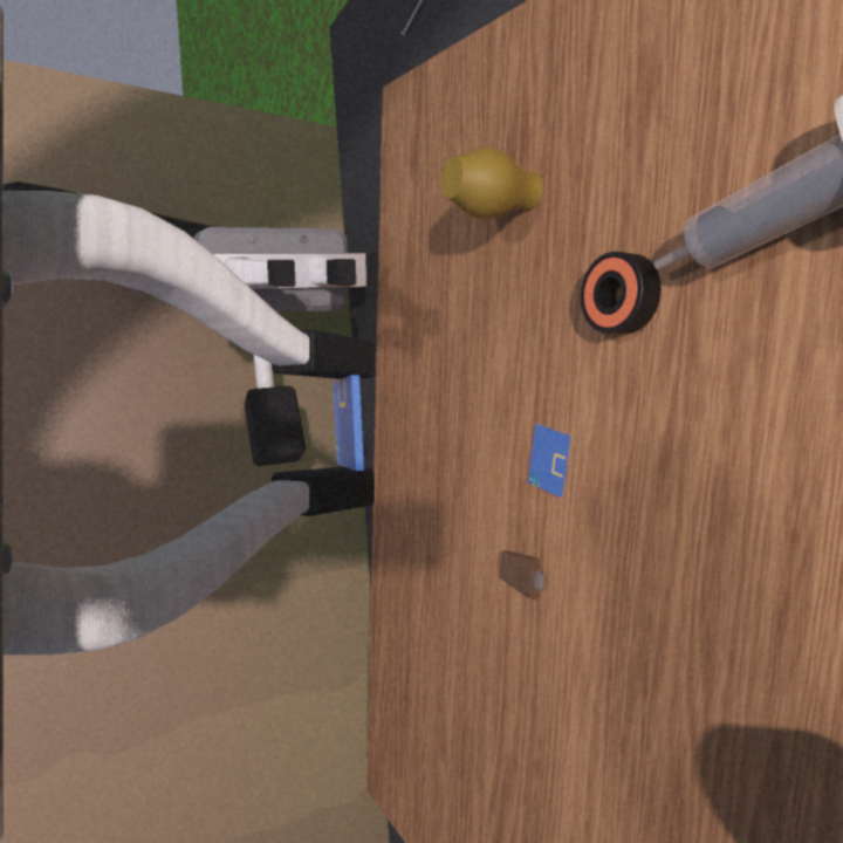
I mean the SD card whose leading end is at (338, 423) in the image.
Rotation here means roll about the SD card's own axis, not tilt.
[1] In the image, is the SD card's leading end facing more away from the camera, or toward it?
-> away
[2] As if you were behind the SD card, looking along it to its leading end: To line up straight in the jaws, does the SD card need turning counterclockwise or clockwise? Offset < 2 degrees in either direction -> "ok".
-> clockwise
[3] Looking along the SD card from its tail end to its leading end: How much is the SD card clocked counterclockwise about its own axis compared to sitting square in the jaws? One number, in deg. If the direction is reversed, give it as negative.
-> 3
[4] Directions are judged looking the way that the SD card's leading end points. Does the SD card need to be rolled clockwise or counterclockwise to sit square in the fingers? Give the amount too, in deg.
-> clockwise, 3 degrees
